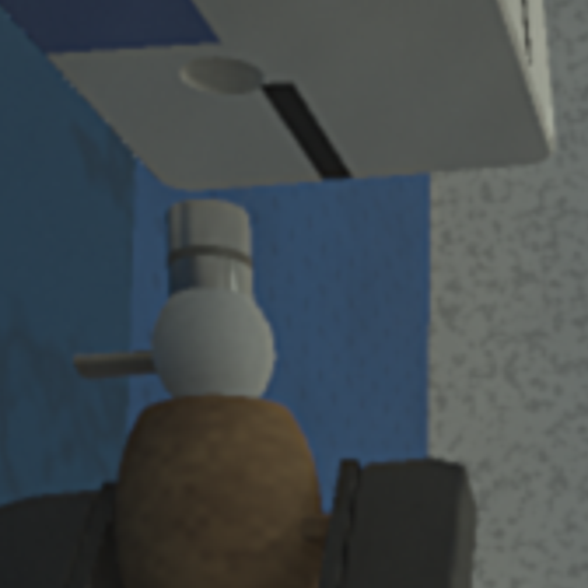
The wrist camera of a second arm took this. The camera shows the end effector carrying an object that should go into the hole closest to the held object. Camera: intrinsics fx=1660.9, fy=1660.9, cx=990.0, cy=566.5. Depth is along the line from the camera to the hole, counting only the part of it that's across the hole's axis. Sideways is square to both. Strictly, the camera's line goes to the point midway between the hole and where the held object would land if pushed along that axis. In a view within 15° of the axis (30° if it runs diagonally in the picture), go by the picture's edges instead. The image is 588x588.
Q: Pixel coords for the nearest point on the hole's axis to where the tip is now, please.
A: (229, 212)
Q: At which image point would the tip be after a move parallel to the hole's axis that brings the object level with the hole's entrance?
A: (201, 77)
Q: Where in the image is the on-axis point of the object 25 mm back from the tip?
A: (222, 533)
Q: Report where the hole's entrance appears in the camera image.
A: (222, 76)
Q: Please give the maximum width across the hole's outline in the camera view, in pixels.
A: 86 px
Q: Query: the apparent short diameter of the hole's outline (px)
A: 37 px
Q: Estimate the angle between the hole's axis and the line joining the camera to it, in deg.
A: 62°
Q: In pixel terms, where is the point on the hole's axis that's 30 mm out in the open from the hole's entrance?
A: (241, 449)
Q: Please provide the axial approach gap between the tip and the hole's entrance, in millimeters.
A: 11.3 mm
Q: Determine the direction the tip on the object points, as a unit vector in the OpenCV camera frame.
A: [-0.13, -0.97, 0.18]
